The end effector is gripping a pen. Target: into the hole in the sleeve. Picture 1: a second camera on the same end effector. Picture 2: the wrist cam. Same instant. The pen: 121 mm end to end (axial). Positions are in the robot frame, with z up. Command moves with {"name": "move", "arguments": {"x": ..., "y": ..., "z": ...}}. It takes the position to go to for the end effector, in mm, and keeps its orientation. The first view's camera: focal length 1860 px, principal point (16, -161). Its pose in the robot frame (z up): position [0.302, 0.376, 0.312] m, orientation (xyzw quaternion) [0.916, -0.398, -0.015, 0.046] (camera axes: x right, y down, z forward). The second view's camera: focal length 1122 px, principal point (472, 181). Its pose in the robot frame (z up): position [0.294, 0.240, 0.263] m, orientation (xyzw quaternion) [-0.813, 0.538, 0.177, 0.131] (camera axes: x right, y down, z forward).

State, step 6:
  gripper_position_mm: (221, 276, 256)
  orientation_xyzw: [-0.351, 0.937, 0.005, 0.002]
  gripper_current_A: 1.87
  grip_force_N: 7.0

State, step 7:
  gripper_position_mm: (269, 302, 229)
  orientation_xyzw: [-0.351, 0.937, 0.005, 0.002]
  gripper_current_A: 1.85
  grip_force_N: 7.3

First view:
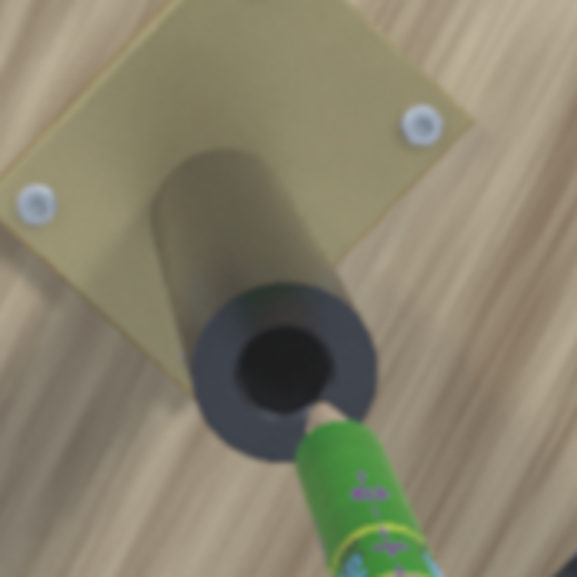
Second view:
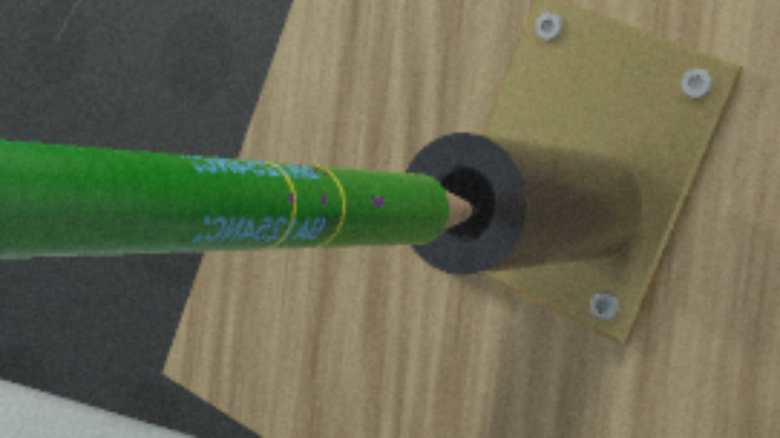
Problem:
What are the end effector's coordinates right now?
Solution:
(269, 302, 229)
